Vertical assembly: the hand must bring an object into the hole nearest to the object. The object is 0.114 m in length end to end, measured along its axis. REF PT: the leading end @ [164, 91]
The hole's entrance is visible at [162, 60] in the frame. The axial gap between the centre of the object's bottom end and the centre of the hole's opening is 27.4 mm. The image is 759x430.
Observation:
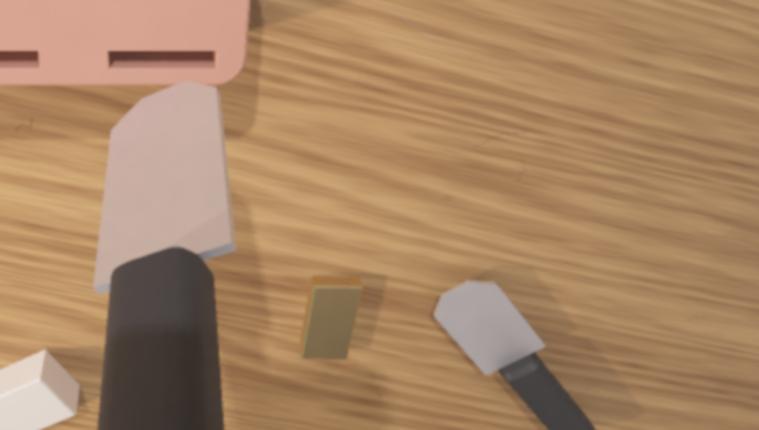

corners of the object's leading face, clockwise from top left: [142, 98], [185, 80], [187, 83], [144, 101]
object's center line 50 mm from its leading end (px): [162, 262]
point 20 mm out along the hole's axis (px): [162, 93]
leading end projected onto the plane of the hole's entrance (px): [163, 45]

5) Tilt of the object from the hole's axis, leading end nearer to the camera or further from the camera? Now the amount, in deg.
nearer, 9.5°

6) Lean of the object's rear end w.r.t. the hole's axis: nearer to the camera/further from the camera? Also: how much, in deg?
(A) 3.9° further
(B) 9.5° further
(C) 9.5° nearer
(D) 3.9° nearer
B

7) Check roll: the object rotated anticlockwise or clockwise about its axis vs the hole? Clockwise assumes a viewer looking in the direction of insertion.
anticlockwise

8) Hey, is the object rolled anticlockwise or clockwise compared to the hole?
anticlockwise

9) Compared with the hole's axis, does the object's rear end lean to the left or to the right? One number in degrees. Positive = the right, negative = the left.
-1.0

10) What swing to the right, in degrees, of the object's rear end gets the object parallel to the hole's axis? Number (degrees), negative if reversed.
1.0

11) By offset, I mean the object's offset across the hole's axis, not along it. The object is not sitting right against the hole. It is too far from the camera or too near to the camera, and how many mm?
Too near to the camera, by 4 mm.

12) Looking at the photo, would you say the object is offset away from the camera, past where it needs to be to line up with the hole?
No
